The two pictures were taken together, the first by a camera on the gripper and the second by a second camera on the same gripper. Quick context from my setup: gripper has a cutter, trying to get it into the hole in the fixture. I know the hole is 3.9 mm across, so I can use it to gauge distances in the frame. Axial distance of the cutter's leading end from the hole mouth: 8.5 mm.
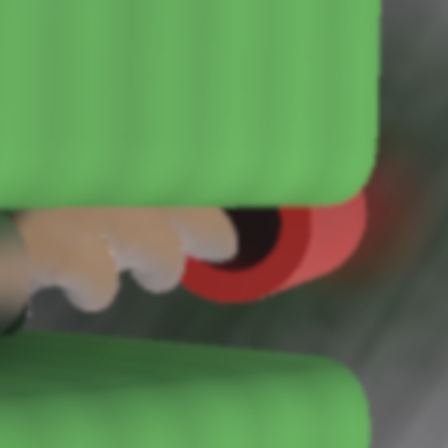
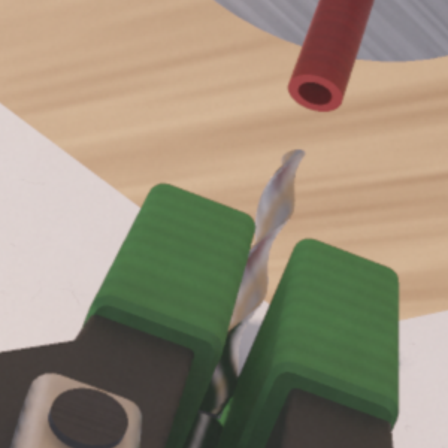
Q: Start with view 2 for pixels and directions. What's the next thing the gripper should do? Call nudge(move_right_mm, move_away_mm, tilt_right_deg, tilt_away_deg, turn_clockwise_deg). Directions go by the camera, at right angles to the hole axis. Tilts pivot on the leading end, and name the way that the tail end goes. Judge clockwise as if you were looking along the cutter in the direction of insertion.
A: nudge(0.0, 0.0, 0, 0, 0)
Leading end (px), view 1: (190, 231)
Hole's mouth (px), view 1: (232, 223)
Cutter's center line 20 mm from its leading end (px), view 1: (44, 256)
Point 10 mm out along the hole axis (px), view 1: (181, 232)
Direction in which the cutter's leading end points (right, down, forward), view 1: [0.01, -0.01, 1.00]
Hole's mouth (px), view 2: (315, 93)
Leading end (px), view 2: (293, 156)
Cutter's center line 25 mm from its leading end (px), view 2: (214, 387)
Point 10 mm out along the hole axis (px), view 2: (289, 168)
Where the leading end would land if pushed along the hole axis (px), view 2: (314, 93)
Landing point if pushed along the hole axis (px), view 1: (232, 223)
